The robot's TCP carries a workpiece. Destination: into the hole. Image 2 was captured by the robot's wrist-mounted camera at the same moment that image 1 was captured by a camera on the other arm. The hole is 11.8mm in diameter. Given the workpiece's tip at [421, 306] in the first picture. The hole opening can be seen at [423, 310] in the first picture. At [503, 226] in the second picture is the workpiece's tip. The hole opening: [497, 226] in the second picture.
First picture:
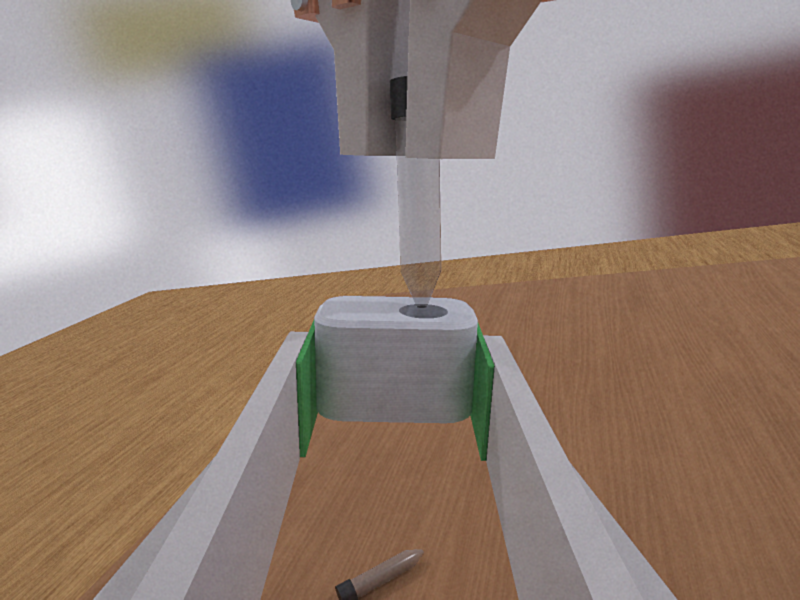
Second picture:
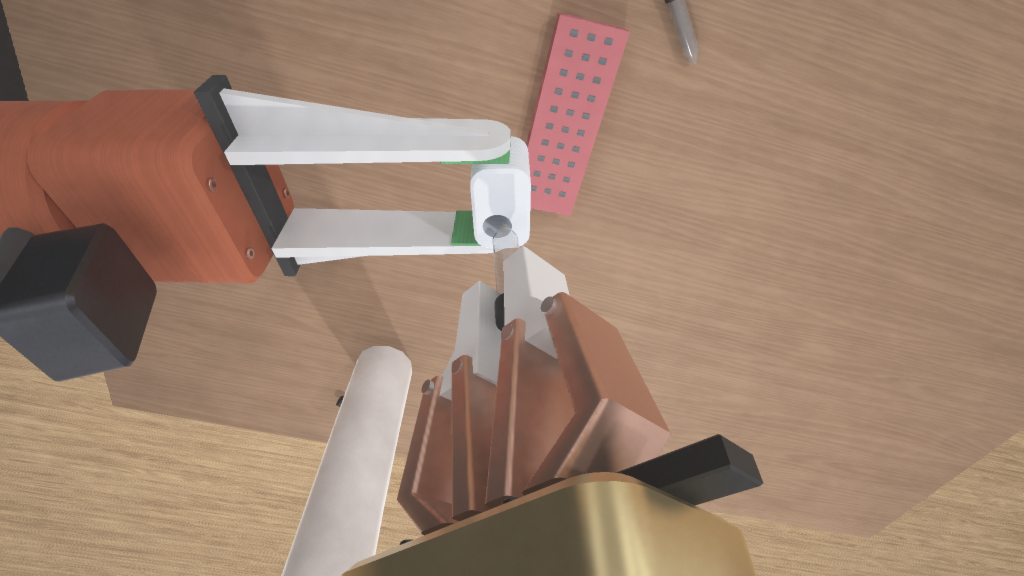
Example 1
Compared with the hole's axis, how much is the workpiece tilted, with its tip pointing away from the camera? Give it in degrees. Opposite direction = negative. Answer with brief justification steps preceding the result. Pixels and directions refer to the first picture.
If it were straight, the workpiece would be seen about 73° from end-on
It's seen about 76° from end-on
Its tail end leans 76 - 73 = 3° farther from the camera, so its tip points closer to the camera
=> -3

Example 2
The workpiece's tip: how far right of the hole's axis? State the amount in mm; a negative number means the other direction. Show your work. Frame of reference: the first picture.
Tip at [421, 306], hole at [423, 310]
Gap along the axis ≈ 0.2 mm
Pushed straight in, it lands at [421, 307]
Its miss has a component of 1.8 px left
Scale that way ≈ 4.15 px/mm
Offset = 1.8 / 4.15 = 0.4 mm
=> -0.4

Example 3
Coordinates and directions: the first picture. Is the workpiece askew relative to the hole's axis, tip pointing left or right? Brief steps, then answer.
Tip at [421, 306]
30 mm back along its center line: [418, 180]
If it were straight, that would be at [426, 180]
The difference has a component of 7.5 px left
At about 4.36 px/mm, that's 7.5 / 4.36 = 1.7 mm
Its tail end leans asin(1.7 / 30) = 3° that way, so its tip points right
=> Right

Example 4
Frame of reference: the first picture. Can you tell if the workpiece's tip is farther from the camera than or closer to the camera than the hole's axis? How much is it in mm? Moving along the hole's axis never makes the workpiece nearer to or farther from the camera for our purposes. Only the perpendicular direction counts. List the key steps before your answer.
The first picture: tip at [421, 306], hole at [423, 310]
The second picture: tip at [503, 226], hole at [497, 226]
Let g be the gap along the axis, d the offset away from the first picture's camera, and s the offset to the right in the first picture
s ≈ -0.4 mm
In the first picture it looks 1.0 mm out along the axis: 0.96 g + 0.3 d = 1.0
In the second picture it looks 2.6 mm across the axis (right is positive): 1.0 d - 0.02 s = 2.6
Solving: g = 0.2 mm, d = 2.6 mm
=> Farther, 2.6 mm
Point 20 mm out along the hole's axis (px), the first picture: [426, 227]
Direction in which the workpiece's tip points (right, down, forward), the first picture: [0.03, 0.97, 0.22]
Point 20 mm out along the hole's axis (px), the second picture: [497, 260]
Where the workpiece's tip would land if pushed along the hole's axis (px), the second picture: [503, 225]

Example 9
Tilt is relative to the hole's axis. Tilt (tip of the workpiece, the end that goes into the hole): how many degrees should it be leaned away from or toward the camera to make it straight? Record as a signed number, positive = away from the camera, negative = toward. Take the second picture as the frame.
-3°

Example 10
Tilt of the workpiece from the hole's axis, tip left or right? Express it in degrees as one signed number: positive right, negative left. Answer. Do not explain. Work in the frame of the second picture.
-3

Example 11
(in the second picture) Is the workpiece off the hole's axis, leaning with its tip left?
Yes
